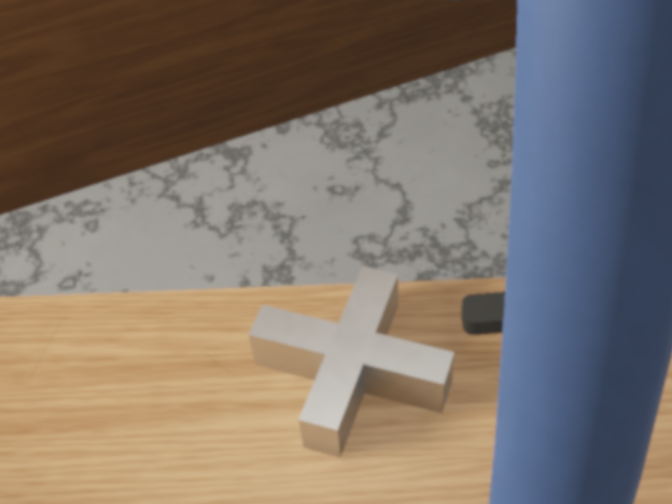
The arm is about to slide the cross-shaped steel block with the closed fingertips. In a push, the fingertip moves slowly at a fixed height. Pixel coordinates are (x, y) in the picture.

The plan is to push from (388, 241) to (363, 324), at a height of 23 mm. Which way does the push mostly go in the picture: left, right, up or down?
down

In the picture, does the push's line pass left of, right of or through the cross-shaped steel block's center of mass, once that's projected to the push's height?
Through it

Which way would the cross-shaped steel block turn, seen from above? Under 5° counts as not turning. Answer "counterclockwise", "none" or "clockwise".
none
